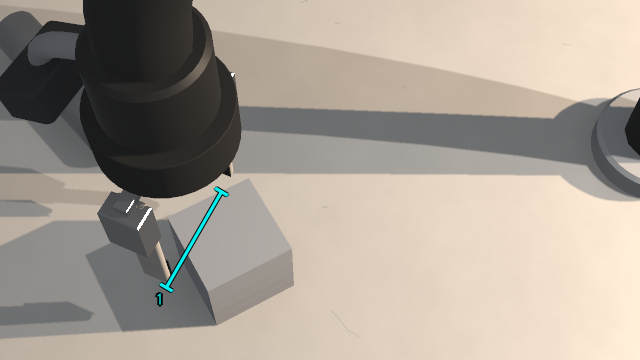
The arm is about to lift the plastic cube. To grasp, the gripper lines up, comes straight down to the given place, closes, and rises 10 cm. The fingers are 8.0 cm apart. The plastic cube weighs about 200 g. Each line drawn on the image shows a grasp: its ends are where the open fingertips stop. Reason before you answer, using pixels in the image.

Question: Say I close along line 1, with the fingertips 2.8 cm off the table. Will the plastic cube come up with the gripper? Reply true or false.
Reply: Open fingertips: (166, 287) and (221, 191)
Way in: clear.
The fingers overlap it by 3.2 cm from their tips.
They meet a corner or a slope.
That's too steep for friction to hold.
Answer: false
